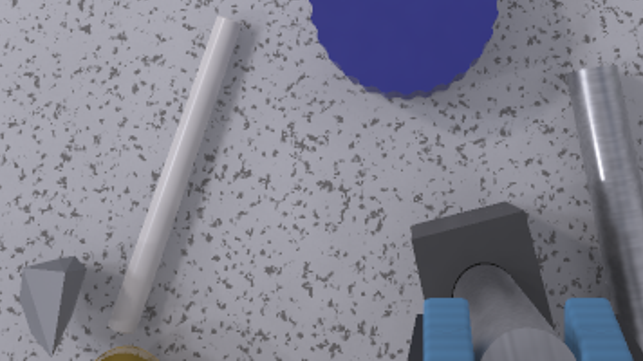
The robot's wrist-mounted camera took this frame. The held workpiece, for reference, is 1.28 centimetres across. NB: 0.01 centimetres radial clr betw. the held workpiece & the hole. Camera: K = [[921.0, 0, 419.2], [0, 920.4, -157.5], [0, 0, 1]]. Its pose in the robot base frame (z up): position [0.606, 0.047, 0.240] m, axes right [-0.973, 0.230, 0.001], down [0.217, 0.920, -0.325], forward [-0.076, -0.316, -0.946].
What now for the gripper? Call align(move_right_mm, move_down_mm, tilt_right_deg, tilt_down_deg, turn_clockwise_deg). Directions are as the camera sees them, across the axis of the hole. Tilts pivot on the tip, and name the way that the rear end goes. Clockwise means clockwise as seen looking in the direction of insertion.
align(0.0, 0.0, 0, 0, 0)
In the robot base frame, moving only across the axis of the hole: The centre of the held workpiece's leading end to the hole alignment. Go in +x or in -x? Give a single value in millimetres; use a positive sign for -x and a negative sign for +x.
0.0
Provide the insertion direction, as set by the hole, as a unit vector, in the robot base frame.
[0.00, 0.00, -1.00]
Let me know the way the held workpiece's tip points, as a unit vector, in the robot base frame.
[0.00, 0.00, -1.00]
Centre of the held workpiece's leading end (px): (486,301)
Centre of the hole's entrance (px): (485,299)
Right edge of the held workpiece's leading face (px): (519,301)
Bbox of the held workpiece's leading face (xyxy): [453, 264, 519, 338]
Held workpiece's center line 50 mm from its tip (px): (511,352)
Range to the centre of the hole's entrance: 19.9 cm
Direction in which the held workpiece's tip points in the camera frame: [0.00, 0.33, 0.95]
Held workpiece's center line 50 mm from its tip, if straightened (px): (511,353)
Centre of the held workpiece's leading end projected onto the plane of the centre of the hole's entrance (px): (485,299)
